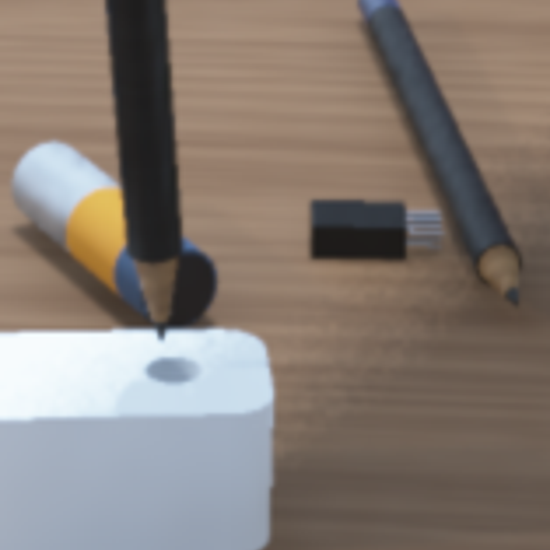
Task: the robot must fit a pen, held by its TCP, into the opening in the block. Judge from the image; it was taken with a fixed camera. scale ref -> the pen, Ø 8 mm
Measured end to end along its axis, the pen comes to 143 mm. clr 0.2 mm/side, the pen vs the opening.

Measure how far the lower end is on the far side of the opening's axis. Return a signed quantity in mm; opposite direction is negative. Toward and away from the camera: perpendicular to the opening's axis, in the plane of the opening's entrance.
+0.1
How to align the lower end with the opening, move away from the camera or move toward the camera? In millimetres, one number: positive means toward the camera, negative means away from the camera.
+0.1
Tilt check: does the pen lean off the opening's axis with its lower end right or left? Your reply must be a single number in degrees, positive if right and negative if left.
+4
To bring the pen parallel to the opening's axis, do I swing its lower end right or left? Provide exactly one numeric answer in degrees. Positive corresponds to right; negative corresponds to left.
-4
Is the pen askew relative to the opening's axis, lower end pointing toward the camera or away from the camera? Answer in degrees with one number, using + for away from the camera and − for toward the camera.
+7
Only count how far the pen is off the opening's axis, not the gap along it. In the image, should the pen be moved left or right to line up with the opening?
Right
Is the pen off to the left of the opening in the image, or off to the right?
It's off to the left.
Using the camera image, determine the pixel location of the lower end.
[161, 340]
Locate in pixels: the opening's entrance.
[173, 370]
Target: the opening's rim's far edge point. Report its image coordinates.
[173, 356]
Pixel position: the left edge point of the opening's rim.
[144, 369]
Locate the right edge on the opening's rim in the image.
[202, 370]
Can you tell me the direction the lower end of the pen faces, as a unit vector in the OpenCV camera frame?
[0.06, 0.73, 0.69]
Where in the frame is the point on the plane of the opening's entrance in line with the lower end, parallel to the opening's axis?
[161, 369]
